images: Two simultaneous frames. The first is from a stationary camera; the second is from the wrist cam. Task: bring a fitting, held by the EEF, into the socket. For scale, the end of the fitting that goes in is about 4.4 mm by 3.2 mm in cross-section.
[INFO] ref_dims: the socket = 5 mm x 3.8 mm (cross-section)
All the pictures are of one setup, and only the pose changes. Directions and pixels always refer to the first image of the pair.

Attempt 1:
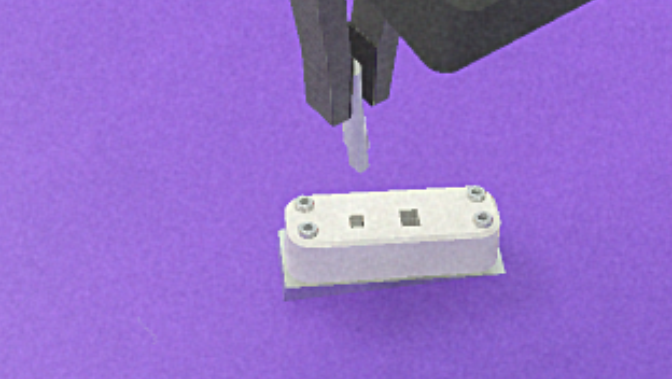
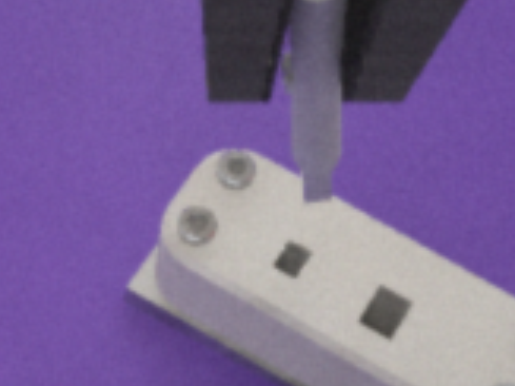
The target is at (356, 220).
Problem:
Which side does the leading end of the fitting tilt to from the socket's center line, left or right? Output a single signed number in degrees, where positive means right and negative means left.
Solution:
5.4
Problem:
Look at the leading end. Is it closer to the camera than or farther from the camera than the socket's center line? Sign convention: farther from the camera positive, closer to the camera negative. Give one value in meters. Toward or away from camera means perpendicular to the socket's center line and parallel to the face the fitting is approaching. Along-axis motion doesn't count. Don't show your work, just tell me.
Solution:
-0.003
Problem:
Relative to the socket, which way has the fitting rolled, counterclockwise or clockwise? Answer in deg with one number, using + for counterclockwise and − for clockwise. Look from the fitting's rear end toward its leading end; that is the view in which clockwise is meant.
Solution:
36.3

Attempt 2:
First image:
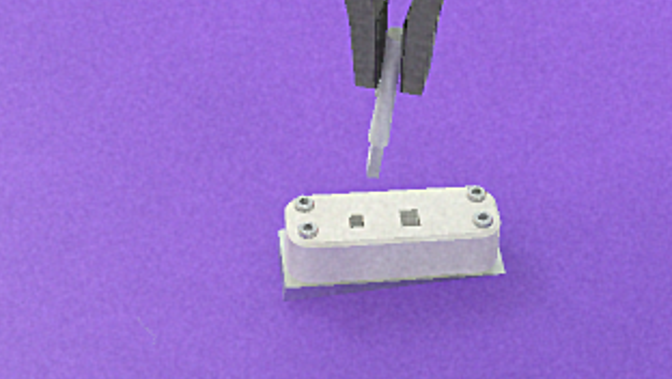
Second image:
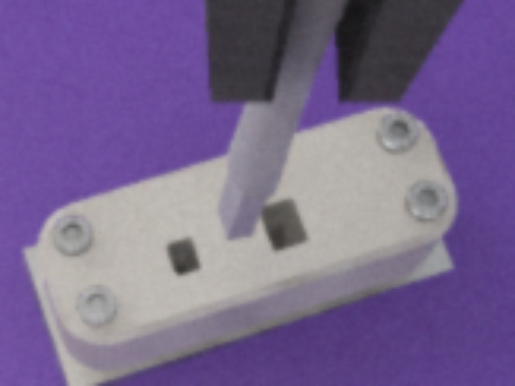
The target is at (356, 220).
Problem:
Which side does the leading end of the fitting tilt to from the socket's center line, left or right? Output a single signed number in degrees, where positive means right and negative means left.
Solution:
-6.9
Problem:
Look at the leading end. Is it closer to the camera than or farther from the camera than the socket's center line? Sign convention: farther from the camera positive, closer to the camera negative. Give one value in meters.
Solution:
-0.006
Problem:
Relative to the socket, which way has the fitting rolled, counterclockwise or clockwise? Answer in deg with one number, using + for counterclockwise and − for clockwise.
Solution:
-4.5

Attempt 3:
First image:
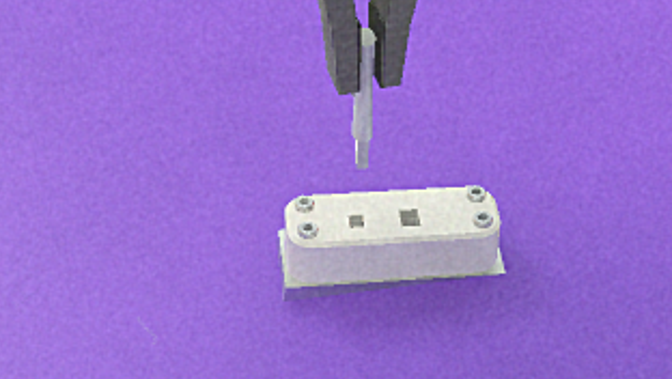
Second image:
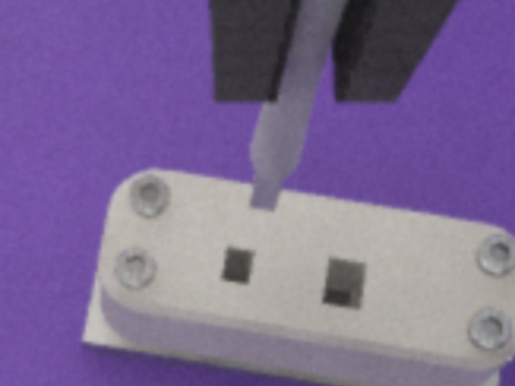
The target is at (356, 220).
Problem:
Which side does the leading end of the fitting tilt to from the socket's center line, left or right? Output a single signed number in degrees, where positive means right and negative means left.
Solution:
0.6
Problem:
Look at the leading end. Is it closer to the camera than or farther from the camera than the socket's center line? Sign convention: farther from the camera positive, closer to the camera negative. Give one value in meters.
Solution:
0.001
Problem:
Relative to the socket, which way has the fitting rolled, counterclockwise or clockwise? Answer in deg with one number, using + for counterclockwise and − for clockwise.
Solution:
-1.0
